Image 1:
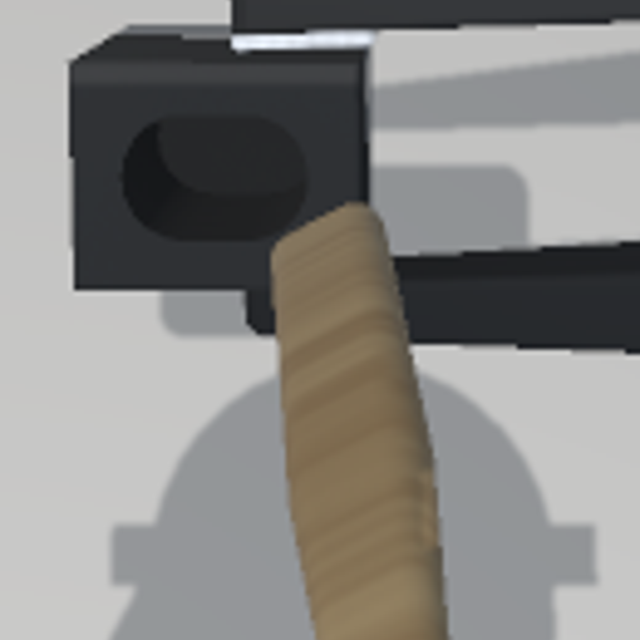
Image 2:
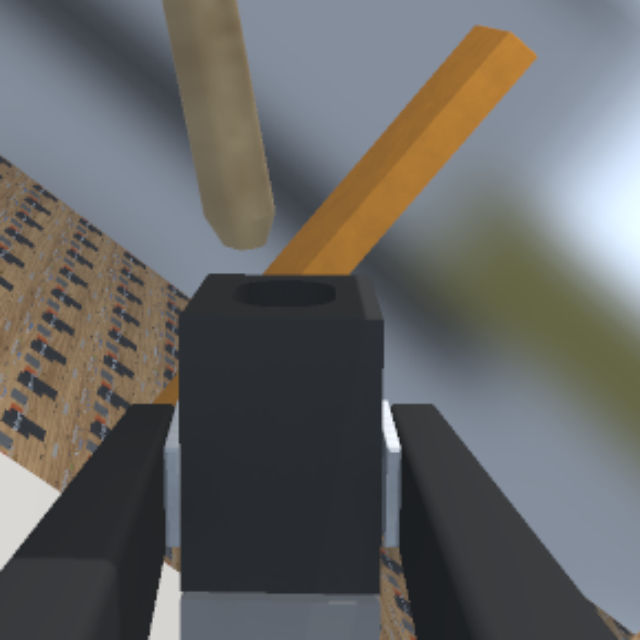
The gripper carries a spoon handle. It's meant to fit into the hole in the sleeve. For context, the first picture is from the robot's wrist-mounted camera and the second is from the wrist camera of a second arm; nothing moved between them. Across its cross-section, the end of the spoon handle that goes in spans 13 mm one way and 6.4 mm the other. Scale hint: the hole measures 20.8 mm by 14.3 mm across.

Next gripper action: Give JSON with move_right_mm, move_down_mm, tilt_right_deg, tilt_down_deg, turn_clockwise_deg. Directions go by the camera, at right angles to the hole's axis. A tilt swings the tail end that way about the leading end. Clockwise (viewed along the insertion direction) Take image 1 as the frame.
{"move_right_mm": -12.8, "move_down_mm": -4.8, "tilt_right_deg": -5, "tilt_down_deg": -10, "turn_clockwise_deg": 29}
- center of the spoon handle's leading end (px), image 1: (326, 233)
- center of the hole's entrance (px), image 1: (214, 178)
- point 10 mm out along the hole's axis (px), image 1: (206, 191)
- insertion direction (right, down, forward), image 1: [0.00, -0.18, 0.98]
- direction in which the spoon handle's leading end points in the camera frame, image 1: [-0.09, -0.35, 0.93]
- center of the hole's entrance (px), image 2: (284, 292)
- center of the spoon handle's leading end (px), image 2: (244, 244)
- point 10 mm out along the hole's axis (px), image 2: (285, 222)
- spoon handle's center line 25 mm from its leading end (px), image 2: (207, 48)
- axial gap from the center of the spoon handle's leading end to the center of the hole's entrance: 8.6 mm
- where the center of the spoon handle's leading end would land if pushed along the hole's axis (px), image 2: (244, 310)
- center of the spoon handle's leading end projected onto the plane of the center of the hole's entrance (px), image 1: (329, 220)
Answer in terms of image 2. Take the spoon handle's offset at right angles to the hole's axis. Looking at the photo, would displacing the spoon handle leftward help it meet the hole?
No
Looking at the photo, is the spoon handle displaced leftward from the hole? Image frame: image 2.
Yes
